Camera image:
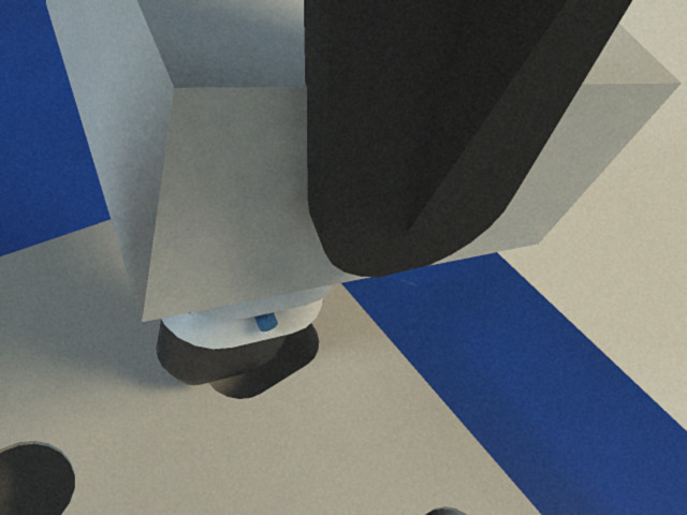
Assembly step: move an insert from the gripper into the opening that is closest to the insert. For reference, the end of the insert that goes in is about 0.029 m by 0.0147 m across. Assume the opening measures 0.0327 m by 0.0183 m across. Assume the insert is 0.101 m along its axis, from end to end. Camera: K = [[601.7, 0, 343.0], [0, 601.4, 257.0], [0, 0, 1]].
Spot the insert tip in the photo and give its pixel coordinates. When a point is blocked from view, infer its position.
(217, 358)

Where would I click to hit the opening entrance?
(262, 350)

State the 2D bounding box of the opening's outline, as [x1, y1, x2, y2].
[201, 308, 318, 398]

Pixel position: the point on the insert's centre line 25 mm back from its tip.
(237, 299)

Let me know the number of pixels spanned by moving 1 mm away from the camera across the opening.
3.4

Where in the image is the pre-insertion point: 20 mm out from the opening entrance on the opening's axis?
(282, 307)

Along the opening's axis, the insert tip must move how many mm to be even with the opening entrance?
4.3 mm

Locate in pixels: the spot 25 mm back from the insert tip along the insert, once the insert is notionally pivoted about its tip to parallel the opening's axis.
(237, 299)

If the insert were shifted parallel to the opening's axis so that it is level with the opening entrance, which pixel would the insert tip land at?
(214, 366)

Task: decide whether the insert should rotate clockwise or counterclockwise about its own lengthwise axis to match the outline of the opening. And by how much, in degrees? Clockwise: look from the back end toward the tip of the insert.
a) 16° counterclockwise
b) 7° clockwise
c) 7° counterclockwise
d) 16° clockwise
a

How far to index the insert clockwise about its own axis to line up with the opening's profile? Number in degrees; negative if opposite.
-16

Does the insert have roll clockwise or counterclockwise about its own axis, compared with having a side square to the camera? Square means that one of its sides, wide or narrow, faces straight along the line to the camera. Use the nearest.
Counterclockwise

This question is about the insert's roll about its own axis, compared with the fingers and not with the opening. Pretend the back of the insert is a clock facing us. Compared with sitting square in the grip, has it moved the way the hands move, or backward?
It has moved backward, 5°.

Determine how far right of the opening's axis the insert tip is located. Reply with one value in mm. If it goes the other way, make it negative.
-9.6

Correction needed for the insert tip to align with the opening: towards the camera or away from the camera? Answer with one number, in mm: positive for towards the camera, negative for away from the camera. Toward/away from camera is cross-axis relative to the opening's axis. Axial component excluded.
-9.0

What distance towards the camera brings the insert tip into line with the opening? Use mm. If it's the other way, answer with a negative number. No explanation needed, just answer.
-9.0

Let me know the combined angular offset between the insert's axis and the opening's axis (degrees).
0
